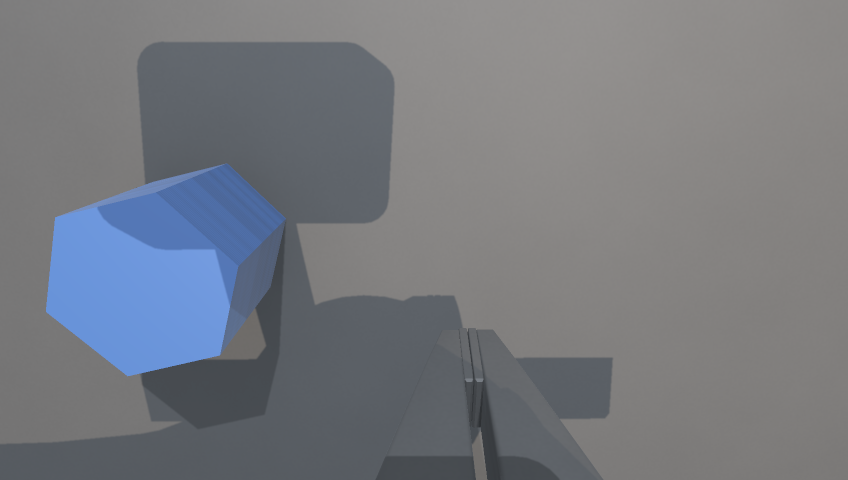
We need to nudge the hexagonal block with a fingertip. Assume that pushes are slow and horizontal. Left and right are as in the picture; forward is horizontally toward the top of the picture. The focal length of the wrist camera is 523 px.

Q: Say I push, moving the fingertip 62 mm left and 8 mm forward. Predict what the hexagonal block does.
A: It slides, and turns clockwise by about 40° (seen from above).
